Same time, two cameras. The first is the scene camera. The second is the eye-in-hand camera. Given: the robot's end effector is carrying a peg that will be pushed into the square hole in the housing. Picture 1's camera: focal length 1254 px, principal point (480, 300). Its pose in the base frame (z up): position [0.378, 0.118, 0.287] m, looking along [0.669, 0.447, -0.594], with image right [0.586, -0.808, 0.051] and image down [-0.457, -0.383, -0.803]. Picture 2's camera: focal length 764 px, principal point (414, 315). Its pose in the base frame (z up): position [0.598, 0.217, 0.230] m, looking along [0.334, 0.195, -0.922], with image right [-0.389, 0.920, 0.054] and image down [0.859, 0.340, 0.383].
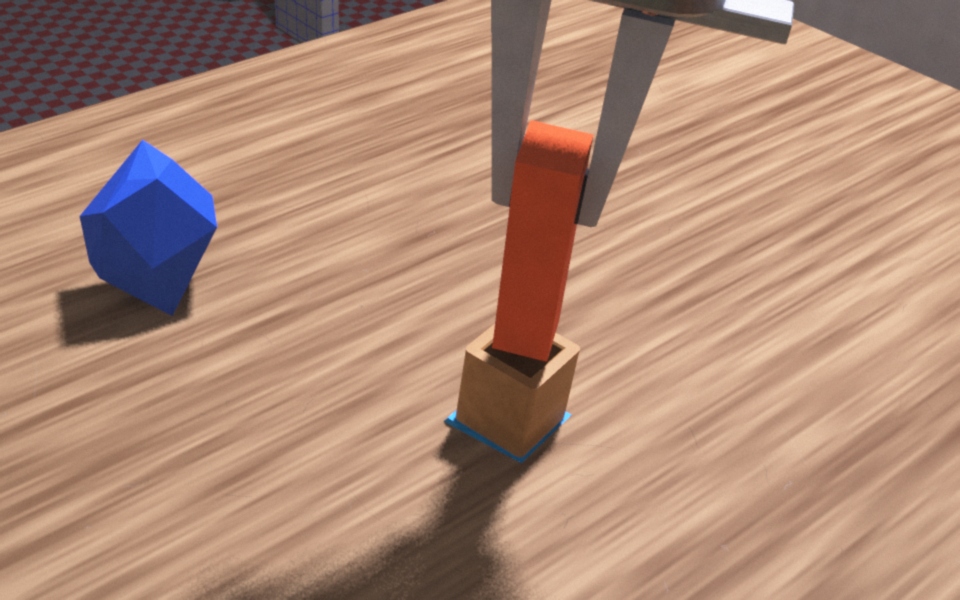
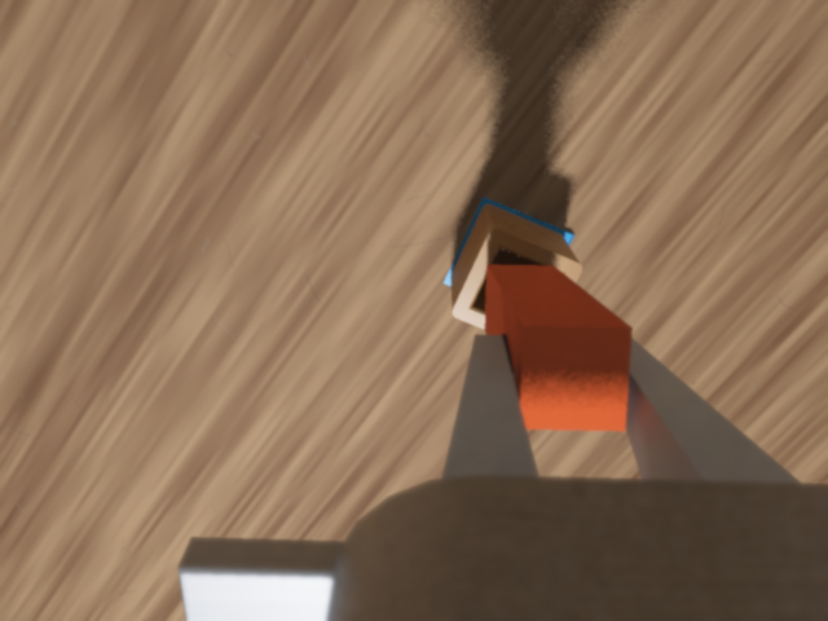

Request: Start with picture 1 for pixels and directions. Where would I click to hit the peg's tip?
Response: (526, 334)

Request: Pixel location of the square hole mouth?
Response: (523, 348)

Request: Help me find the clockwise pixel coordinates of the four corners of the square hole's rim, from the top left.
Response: (483, 348), (516, 321), (563, 347), (530, 376)

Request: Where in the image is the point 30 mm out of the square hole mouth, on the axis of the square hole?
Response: (537, 276)

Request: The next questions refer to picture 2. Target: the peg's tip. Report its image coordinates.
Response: (519, 298)

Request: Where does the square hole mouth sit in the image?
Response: (516, 291)

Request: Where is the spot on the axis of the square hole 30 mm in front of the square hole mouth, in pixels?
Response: (528, 330)

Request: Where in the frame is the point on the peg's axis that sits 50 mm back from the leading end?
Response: (547, 339)

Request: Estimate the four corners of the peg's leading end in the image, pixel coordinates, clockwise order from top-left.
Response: (486, 264), (554, 265), (550, 331), (484, 330)

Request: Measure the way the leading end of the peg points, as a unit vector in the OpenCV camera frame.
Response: [0.02, -0.19, 0.98]

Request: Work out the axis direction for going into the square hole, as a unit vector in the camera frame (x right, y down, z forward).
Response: [0.03, -0.35, 0.94]

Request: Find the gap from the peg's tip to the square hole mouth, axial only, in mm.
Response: 6.3 mm

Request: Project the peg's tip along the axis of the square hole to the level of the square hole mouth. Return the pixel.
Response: (516, 290)

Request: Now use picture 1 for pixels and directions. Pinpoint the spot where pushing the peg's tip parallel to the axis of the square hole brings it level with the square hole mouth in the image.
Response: (523, 348)

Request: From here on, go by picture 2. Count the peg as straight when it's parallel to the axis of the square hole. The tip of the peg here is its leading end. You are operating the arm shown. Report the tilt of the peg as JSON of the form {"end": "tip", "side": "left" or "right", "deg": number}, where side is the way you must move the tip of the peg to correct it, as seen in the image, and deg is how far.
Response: {"end": "tip", "side": "right", "deg": 4}

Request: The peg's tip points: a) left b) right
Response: a

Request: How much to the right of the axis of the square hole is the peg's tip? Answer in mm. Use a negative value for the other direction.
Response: +0.1

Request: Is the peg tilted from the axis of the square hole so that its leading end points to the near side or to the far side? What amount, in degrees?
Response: far side, 9°

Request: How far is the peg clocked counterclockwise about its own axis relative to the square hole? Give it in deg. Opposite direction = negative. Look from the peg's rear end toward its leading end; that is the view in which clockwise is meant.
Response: +22

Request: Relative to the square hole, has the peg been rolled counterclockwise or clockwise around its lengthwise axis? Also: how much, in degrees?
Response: counterclockwise, 22°
